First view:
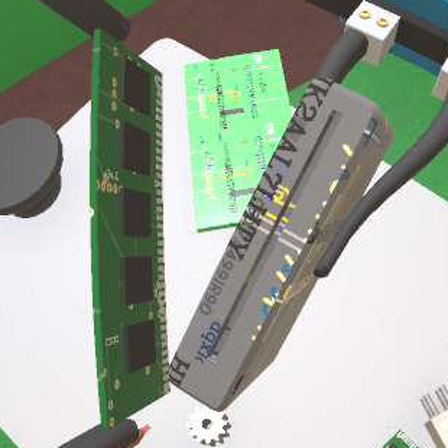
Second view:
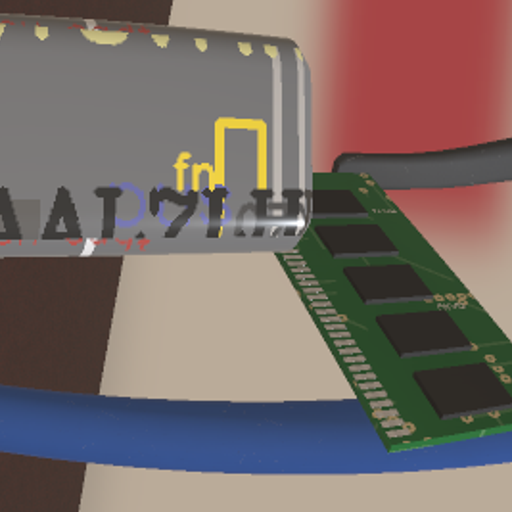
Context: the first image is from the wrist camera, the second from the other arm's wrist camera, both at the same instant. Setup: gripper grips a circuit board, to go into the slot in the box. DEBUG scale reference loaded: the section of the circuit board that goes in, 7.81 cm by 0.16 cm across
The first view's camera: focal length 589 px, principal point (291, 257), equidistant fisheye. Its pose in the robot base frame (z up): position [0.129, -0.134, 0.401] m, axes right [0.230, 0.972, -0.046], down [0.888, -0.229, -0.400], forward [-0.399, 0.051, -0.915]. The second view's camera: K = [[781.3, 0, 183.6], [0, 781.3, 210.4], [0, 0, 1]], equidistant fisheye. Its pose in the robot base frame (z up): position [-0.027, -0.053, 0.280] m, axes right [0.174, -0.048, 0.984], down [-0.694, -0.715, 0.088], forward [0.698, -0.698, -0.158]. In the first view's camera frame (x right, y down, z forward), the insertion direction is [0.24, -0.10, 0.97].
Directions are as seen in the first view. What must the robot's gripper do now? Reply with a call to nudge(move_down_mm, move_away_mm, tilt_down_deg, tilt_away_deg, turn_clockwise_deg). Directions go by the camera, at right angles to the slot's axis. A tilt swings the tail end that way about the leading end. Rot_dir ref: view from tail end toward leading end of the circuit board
nudge(8.5, -18.4, 5, 5, 31)
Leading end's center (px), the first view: (160, 231)
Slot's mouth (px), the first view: (270, 243)
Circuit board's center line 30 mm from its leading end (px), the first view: (101, 226)
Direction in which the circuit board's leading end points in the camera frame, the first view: [0.17, -0.01, 0.98]
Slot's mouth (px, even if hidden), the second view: (157, 164)
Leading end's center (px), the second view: (294, 283)
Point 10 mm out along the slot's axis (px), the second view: (217, 165)
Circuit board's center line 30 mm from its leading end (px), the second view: (438, 275)
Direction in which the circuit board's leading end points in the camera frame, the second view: [-0.96, 0.01, -0.26]
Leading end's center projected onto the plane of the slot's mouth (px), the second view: (146, 290)
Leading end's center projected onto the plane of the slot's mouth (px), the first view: (203, 225)

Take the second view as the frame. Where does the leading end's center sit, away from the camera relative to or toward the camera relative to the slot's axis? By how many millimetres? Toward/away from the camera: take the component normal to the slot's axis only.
Away, 5.6 mm
